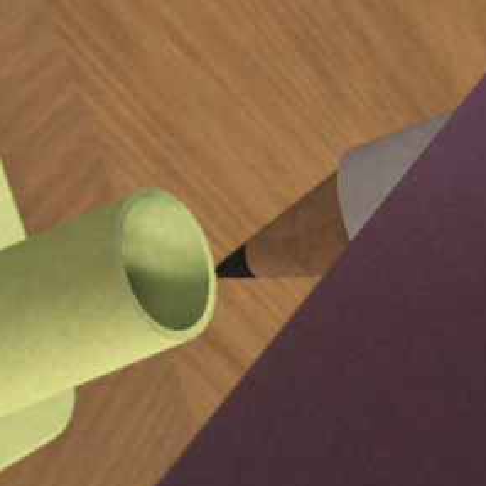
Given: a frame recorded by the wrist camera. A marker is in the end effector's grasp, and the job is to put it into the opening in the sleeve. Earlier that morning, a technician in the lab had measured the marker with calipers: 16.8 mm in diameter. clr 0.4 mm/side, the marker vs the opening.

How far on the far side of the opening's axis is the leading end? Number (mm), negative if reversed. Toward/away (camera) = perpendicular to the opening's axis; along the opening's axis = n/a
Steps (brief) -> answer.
Leading end at (218, 272), opening at (167, 262)
Gap along the axis ≈ 10.5 mm
Pushed straight in, it lands at (146, 301)
Its miss has a component of 32.5 px towards the camera
Scale that way ≈ 4.86 px/mm
Offset = 32.5 / 4.86 = 6.7 mm
Final answer: -6.7
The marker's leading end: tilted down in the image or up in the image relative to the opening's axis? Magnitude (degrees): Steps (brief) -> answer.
Leading end at (218, 272)
10 mm back along its center line: (291, 245)
If it were straight, that would be at (289, 242)
The difference has a component of 3.0 px down in the image
At about 8.36 px/mm, that's 3.0 / 8.36 = 0.4 mm
Its back end leans asin(0.4 / 10) = 2° that way, so its leading end points up in the image
Final answer: up, 2 deg
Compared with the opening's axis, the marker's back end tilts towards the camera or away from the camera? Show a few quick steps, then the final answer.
Leading end at (218, 272)
10 mm back along its center line: (291, 245)
If it were straight, that would be at (289, 242)
The difference has a component of 1.5 px away from the camera
At about 4.14 px/mm, that's 1.5 / 4.14 = 0.4 mm
Its back end leans asin(0.4 / 10) = 2° that way, so its leading end points towards the camera
Final answer: away
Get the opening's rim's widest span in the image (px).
137 px
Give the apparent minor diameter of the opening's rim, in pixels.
81 px
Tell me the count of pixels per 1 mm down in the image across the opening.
7.8
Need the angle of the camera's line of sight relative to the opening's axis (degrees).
57 deg
